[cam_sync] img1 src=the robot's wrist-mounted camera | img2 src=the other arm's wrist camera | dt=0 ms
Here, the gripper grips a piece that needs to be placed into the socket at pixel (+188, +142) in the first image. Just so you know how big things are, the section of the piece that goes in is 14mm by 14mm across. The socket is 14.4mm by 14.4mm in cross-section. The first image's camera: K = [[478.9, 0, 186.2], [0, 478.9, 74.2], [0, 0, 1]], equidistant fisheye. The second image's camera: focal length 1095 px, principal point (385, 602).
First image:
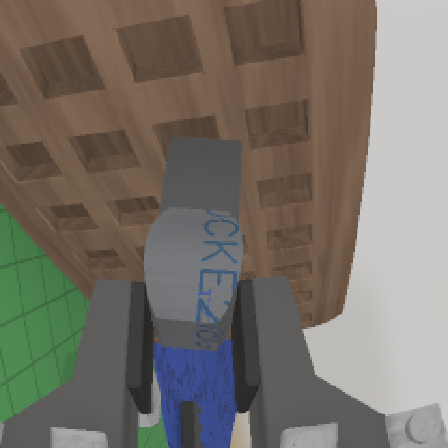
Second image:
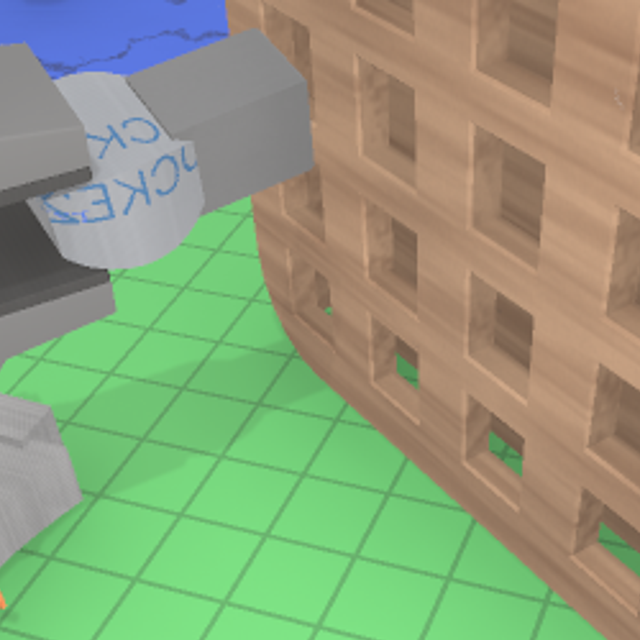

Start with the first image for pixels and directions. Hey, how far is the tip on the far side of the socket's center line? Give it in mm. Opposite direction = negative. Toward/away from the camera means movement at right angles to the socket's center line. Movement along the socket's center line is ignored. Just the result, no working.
-7.5
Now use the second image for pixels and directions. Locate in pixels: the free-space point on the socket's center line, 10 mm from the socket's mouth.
(326, 145)
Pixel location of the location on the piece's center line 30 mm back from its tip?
(93, 176)
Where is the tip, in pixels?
(287, 98)
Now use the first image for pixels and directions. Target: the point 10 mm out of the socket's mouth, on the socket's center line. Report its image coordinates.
(189, 175)
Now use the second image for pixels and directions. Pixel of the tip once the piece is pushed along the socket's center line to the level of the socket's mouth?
(357, 75)
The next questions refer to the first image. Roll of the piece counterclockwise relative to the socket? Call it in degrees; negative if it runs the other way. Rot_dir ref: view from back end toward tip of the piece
-11
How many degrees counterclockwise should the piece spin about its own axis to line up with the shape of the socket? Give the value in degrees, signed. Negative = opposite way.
11
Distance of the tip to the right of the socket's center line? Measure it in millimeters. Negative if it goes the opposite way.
3.6
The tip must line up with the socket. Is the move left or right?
left
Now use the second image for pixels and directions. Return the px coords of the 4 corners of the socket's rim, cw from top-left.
(355, 58), (412, 91), (414, 191), (360, 155)
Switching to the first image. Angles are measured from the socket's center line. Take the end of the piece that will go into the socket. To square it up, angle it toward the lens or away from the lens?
Toward the lens
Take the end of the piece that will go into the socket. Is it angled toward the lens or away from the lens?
Away from the lens
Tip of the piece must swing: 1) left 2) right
1
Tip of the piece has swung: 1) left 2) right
2
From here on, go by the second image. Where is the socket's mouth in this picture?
(384, 125)
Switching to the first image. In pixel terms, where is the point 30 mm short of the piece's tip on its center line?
(192, 290)
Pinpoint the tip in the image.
(206, 160)
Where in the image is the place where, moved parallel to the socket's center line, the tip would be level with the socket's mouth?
(203, 119)
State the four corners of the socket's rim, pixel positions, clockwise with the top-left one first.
(151, 126), (213, 116), (223, 156), (166, 164)
